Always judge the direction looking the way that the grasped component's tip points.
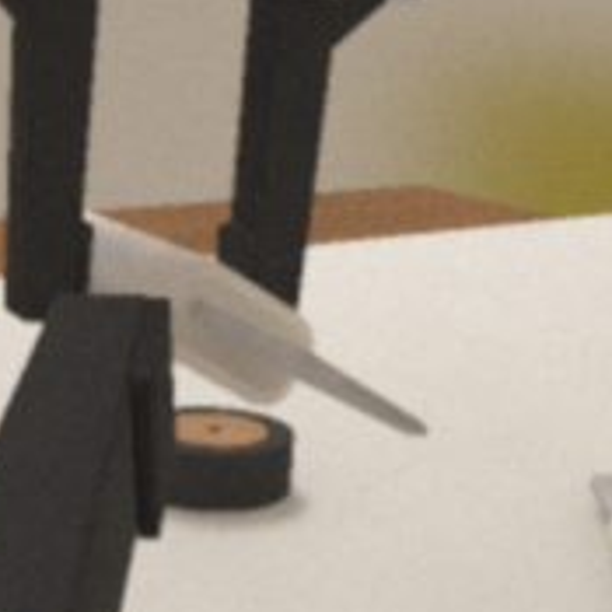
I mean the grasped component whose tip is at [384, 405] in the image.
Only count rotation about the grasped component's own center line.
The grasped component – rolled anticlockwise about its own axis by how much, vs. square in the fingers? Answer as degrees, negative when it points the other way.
28
